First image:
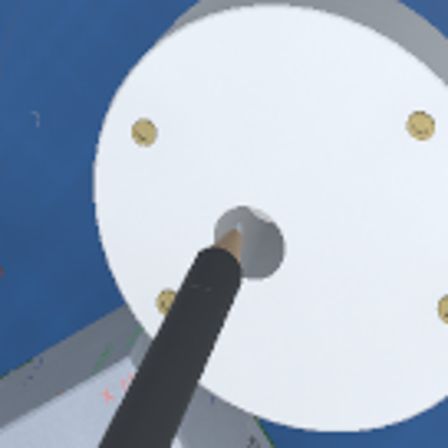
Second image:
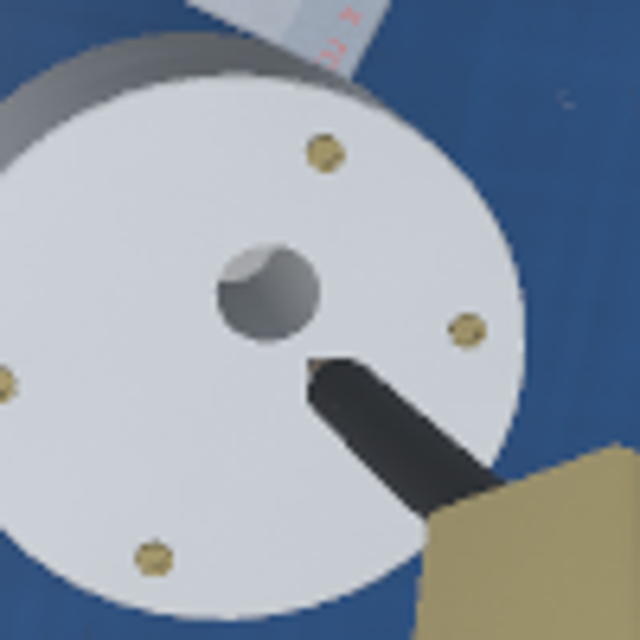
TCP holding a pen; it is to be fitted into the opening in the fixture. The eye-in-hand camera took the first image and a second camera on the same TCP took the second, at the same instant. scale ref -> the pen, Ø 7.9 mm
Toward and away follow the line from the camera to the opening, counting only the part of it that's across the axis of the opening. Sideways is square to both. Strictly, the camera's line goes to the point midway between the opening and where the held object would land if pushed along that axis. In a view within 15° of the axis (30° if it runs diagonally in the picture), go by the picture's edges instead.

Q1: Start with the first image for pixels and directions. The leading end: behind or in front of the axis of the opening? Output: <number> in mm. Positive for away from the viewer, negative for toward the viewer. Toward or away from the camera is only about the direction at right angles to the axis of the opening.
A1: -6

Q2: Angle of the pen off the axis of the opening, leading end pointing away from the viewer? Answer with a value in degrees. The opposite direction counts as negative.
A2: -6

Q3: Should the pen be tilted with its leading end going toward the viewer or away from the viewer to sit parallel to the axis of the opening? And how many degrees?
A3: 6 degrees away
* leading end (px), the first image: (240, 224)
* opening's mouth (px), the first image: (248, 242)
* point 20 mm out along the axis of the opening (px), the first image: (225, 297)
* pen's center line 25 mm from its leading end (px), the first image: (200, 309)
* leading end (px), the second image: (310, 360)
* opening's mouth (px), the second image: (268, 294)
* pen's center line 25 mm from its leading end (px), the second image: (368, 415)
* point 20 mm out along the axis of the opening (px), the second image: (310, 349)
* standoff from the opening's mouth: 8 mm
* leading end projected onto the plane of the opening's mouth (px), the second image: (293, 337)
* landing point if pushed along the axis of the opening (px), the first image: (249, 205)
